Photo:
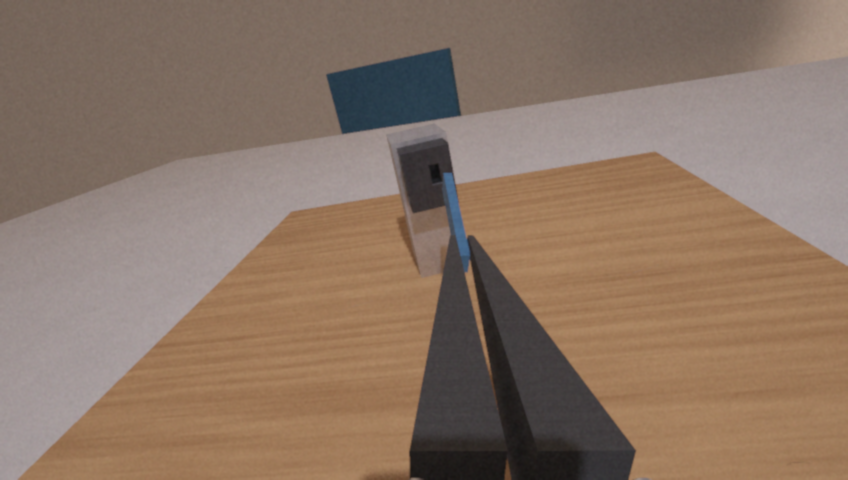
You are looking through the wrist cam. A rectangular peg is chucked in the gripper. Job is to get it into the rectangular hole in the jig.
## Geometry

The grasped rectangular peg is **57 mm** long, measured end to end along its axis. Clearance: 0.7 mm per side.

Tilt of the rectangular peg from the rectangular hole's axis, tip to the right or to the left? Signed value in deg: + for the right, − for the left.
3
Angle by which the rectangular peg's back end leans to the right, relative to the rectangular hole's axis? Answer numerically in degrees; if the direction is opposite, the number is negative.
-3
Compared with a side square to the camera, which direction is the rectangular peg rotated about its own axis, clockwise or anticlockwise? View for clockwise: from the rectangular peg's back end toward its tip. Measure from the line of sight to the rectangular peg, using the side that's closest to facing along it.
clockwise
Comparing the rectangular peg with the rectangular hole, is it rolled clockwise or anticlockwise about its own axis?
clockwise
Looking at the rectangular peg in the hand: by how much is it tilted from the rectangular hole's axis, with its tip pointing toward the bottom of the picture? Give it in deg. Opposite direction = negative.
-21
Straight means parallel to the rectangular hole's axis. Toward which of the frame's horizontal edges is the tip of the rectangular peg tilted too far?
Toward the top edge
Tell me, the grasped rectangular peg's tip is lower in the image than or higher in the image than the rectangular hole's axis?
higher
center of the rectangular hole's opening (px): (435, 174)
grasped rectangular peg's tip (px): (446, 181)
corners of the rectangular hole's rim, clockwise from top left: (429, 165), (438, 163), (442, 182), (432, 184)
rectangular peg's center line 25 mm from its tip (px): (453, 213)
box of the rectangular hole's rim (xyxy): [429, 163, 442, 184]
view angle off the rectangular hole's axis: 17°
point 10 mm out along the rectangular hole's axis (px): (438, 178)
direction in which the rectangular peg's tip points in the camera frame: [-0.08, -0.67, 0.74]
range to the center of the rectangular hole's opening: 25.1 cm
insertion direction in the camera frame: [-0.15, -0.37, 0.92]
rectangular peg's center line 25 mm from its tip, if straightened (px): (458, 195)
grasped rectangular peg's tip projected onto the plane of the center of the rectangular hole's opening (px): (434, 166)
